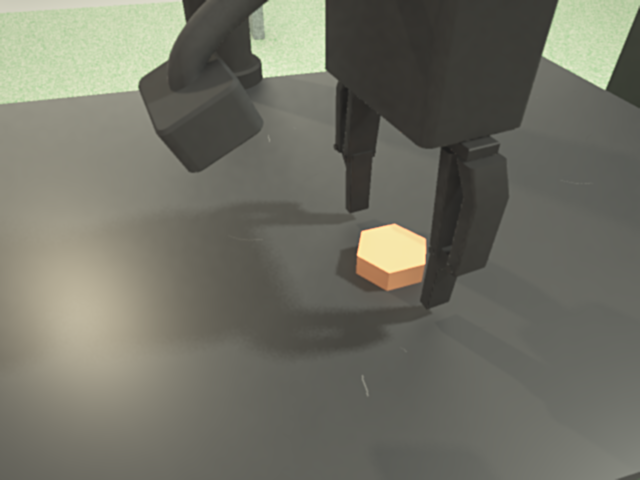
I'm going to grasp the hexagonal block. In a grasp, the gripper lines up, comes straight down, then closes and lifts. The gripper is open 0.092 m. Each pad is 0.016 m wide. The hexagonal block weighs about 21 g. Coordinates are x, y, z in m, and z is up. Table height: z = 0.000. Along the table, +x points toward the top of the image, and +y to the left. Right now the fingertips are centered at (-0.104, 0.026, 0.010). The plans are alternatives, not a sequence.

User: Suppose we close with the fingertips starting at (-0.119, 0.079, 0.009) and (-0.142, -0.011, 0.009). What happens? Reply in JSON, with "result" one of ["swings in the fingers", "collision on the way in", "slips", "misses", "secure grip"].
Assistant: {"result": "slips"}

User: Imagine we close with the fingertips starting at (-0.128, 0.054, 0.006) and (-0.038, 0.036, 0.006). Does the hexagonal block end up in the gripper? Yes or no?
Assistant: No

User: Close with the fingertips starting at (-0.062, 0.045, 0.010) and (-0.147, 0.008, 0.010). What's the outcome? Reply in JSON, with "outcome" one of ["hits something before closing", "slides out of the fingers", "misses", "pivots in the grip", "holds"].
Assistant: {"outcome": "holds"}

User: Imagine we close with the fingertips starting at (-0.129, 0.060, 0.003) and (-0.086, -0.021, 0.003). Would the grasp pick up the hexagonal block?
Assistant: Yes

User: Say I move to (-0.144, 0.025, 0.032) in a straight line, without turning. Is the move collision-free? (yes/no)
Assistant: yes

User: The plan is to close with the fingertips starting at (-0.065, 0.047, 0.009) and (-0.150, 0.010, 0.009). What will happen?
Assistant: It's held firmly, and lifts cleanly.

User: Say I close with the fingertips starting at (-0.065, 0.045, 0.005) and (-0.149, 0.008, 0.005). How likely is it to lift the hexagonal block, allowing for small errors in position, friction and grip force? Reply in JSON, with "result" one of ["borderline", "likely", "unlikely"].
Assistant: {"result": "likely"}

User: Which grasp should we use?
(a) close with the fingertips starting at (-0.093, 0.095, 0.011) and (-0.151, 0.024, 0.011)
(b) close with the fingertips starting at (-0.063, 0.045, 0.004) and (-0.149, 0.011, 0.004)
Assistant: (b)

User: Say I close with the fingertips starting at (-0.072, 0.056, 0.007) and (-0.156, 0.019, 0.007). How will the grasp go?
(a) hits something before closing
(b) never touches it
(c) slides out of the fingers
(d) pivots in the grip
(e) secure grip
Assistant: e
